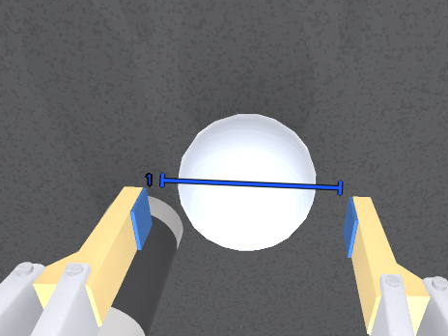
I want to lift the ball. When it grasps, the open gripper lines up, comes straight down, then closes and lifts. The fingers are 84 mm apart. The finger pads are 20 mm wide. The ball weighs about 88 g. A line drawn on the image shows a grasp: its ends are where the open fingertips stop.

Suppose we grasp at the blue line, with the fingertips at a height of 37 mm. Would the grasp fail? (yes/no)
no
